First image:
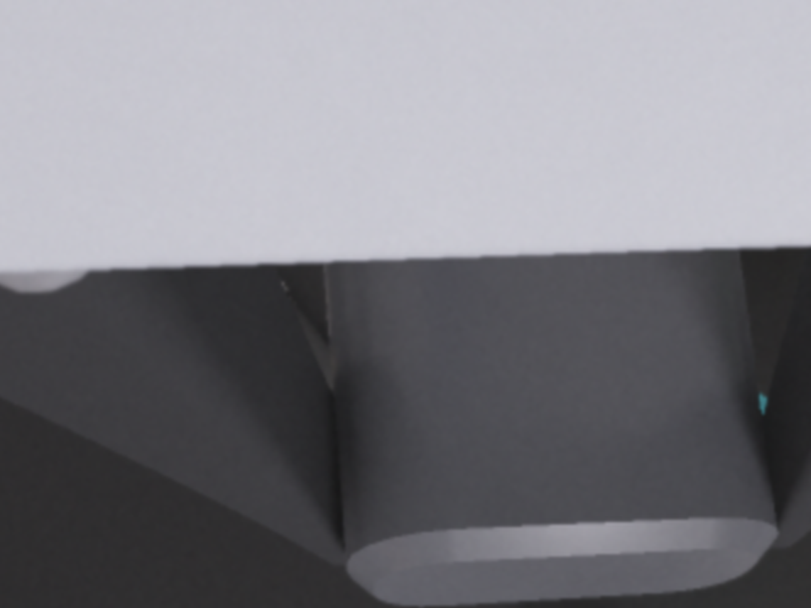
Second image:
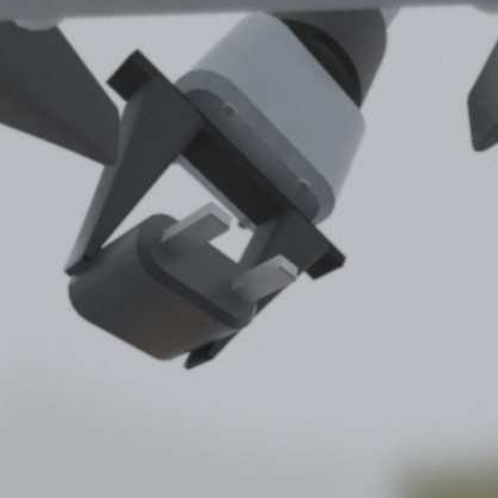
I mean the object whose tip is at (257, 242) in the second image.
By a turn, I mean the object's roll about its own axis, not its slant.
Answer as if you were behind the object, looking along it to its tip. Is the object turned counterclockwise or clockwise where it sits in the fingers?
clockwise
